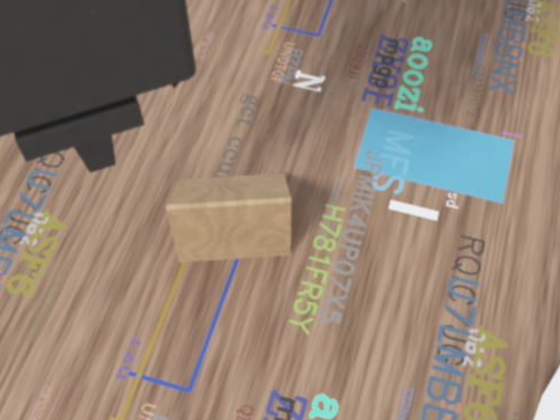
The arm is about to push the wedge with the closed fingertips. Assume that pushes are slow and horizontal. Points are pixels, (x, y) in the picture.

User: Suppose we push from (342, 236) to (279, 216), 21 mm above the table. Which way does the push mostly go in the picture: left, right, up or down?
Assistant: left

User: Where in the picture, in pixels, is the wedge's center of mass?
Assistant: (231, 211)

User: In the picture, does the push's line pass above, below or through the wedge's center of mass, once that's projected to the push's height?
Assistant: Through it

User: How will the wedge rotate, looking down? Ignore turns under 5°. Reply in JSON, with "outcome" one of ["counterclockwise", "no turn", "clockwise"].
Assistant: {"outcome": "no turn"}
